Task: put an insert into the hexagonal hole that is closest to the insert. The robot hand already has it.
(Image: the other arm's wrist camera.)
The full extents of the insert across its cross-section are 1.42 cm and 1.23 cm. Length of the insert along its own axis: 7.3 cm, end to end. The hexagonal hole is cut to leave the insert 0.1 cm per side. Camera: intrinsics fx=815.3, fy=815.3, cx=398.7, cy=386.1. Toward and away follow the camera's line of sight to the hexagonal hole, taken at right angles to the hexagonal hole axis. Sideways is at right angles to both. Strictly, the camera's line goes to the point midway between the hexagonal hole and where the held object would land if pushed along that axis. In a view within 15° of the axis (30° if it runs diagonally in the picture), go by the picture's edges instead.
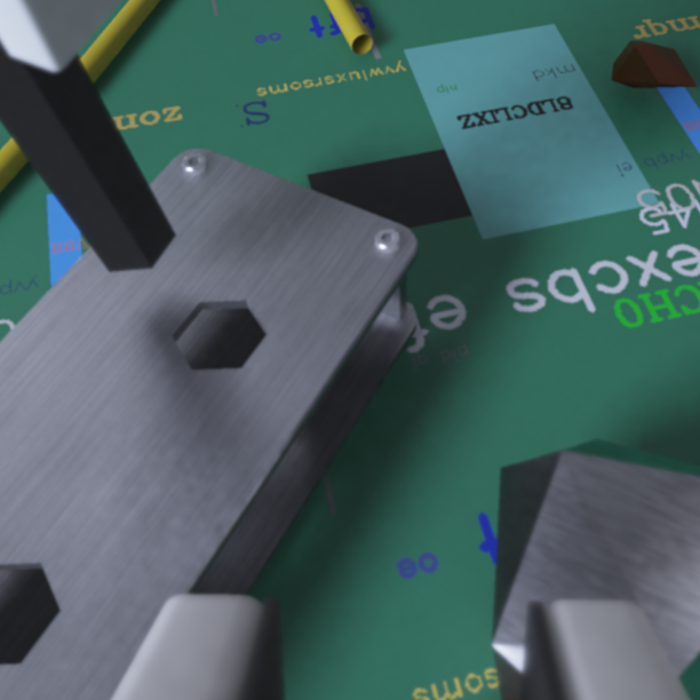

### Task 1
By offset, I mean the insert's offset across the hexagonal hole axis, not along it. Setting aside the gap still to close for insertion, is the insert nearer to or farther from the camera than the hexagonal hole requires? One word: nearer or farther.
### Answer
farther

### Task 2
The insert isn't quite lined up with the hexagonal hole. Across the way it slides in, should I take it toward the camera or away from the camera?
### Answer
toward

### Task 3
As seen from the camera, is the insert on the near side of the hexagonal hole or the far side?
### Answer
far

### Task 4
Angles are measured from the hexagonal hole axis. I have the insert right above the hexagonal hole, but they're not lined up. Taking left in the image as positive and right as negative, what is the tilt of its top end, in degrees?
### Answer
6°

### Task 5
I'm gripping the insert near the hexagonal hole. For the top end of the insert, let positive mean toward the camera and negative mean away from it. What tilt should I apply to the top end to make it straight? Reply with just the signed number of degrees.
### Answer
-5

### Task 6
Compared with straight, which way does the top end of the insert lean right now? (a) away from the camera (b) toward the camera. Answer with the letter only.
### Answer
b

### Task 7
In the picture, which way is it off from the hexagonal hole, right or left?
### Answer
left
